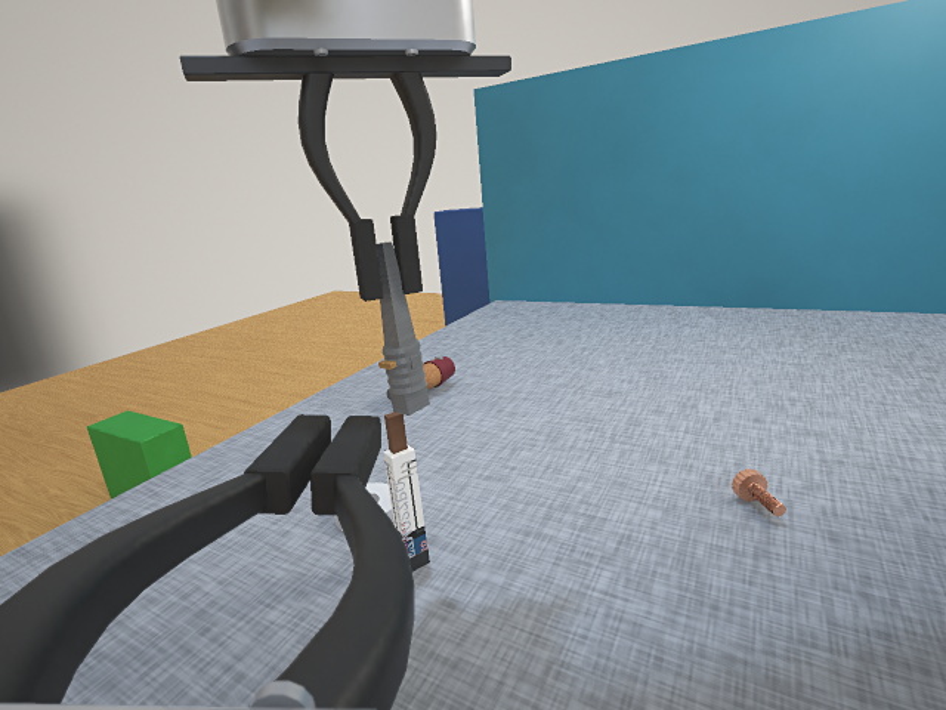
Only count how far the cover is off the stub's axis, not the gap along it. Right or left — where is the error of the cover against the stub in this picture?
Right
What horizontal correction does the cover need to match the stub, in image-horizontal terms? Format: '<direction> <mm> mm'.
left 9.2 mm
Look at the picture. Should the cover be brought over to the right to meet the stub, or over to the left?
left
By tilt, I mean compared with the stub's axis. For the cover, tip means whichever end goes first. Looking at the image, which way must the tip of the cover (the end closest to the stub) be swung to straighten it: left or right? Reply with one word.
left
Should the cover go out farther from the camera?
Yes
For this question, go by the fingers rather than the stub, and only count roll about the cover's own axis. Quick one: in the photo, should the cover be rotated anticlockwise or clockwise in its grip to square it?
It should be rotated clockwise in its grip.
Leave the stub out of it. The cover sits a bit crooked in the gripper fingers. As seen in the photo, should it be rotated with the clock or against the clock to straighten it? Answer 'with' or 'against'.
with
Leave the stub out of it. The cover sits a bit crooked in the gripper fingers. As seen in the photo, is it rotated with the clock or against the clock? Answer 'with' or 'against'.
against
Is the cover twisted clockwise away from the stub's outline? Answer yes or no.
No
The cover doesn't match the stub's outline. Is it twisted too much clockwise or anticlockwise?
anticlockwise
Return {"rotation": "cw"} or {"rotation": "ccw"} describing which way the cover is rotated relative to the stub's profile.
{"rotation": "ccw"}
